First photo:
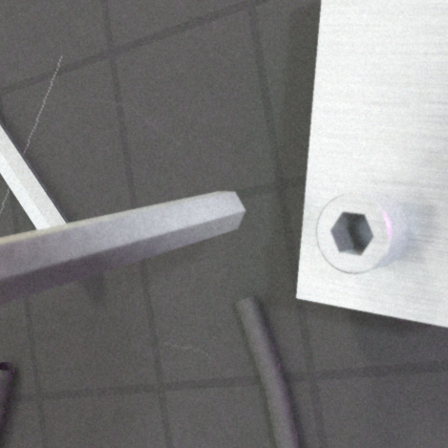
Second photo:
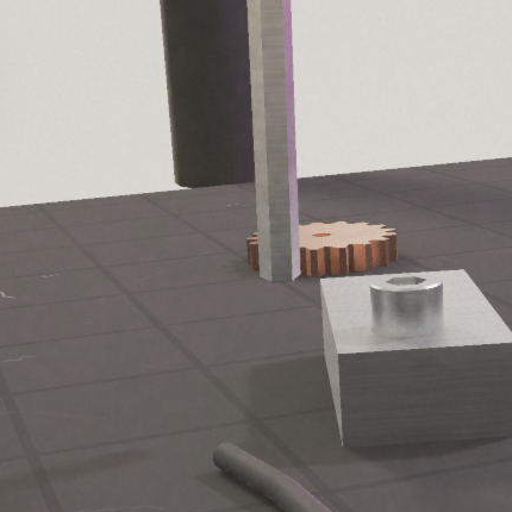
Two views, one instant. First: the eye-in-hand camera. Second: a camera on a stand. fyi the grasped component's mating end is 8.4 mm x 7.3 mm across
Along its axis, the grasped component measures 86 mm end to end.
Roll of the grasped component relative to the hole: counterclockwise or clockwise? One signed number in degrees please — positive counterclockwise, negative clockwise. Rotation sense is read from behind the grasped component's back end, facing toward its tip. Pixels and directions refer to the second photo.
5

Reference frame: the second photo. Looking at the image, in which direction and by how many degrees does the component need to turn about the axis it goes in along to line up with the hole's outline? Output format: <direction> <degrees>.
clockwise 5

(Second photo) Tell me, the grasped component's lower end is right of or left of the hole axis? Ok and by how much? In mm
left, 25.8 mm

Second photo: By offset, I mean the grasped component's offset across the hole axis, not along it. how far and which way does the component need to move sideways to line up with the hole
25.8 mm right

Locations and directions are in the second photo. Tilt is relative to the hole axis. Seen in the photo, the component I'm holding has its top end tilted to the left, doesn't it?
No

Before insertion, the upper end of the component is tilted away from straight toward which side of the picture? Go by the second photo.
Right

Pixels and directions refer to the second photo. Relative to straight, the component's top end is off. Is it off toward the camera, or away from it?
toward

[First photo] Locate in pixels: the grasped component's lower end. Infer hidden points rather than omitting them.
[228, 209]

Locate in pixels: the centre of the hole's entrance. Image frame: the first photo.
[351, 233]

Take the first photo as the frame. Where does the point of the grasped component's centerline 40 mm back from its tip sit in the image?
[58, 254]

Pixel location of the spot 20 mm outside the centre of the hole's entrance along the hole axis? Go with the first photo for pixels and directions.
[298, 243]

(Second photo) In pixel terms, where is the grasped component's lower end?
[280, 277]

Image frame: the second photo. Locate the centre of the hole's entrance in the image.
[406, 280]

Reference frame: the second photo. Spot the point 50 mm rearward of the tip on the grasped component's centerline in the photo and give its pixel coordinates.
[270, 30]

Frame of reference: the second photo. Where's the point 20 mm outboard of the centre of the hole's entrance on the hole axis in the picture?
[402, 184]

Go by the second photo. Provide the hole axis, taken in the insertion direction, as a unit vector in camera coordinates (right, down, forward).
[0.05, 0.96, 0.26]

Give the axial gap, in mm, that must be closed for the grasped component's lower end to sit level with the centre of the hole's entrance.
2.0 mm

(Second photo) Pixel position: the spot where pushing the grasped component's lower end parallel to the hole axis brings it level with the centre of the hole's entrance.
[280, 287]

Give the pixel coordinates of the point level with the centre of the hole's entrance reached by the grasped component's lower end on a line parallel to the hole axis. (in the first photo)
[234, 209]

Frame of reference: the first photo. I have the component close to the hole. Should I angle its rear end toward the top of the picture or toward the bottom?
Top

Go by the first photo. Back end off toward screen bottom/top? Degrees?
Toward screen bottom, 6°
